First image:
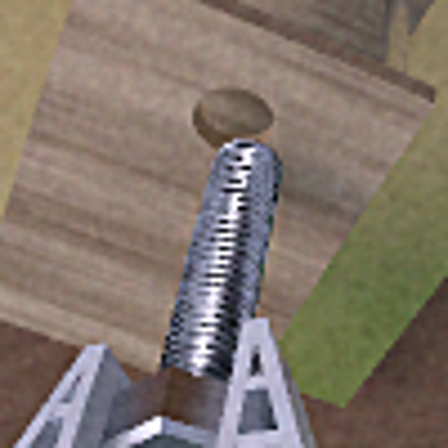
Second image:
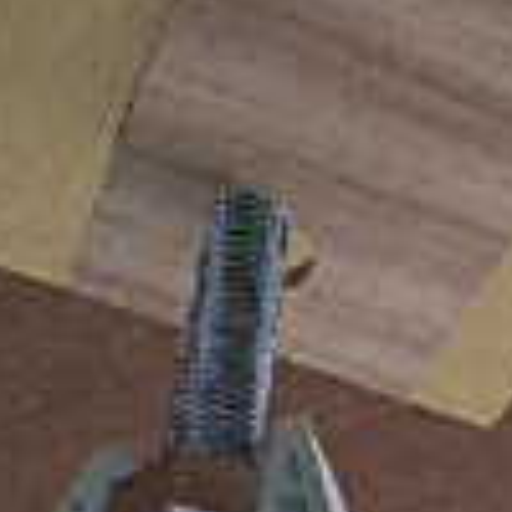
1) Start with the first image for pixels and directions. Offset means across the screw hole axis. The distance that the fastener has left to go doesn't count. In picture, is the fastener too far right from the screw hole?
Yes
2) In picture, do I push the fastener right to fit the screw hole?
No
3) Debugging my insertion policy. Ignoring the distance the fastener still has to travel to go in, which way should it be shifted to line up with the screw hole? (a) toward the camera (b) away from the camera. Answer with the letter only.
a
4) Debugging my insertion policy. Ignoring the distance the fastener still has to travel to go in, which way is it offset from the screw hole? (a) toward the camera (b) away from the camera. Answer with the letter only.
b
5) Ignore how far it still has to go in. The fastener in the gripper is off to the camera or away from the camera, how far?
Away from the camera, 7 mm.
